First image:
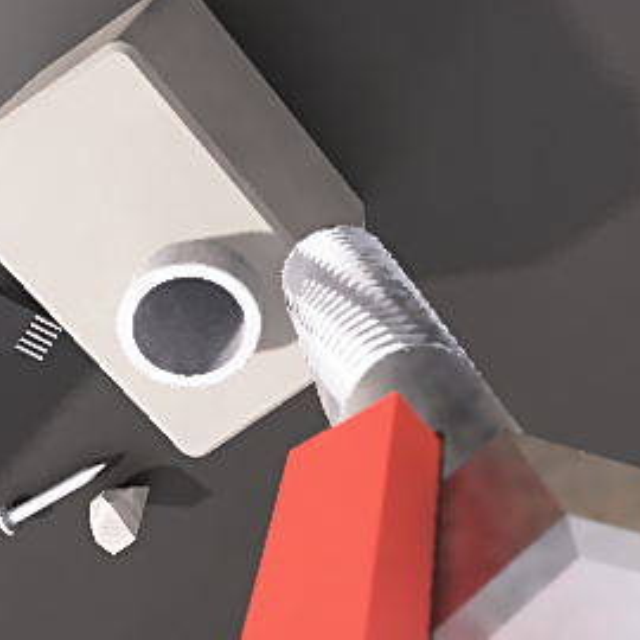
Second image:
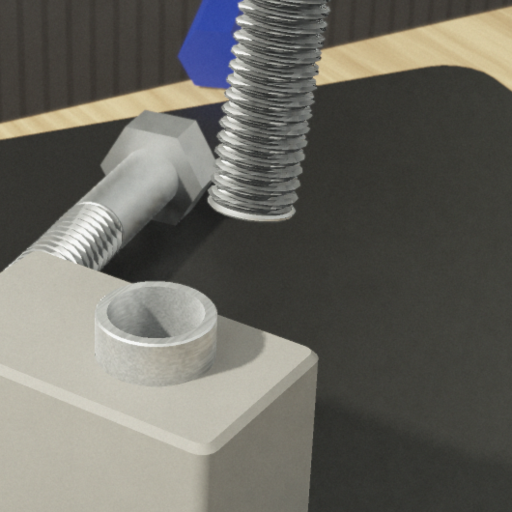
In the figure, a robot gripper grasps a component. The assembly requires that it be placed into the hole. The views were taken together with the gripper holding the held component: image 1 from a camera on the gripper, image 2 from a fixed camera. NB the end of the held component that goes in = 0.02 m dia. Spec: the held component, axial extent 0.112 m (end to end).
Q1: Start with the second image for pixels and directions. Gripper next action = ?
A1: Tilt the component's rear end 7 degrees to the left and 11 degrees toward the viewer, pivoting on its leading end. Move the component 20.0 mm to the left and 24.7 mm toward the viewer. Then push it straight in.
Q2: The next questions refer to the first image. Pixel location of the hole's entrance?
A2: (189, 327)
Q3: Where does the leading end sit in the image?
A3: (336, 276)
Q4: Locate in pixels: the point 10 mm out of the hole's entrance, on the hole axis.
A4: (181, 354)
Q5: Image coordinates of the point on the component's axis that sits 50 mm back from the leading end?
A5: (402, 396)
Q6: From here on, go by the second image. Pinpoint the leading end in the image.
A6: (250, 208)
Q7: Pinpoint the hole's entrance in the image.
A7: (155, 311)
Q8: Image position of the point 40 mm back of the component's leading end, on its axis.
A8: (280, 31)
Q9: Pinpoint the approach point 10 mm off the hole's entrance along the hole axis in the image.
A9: (156, 271)
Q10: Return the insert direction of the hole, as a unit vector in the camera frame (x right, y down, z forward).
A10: [-0.01, 0.84, 0.54]
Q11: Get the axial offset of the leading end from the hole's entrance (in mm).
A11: 12.2 mm
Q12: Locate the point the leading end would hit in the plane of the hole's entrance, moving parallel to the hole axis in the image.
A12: (248, 256)
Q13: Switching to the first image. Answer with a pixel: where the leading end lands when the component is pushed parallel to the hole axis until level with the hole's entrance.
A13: (337, 248)
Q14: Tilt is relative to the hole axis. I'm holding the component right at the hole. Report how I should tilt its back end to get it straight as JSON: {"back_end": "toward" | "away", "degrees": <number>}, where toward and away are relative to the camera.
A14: {"back_end": "away", "degrees": 9}
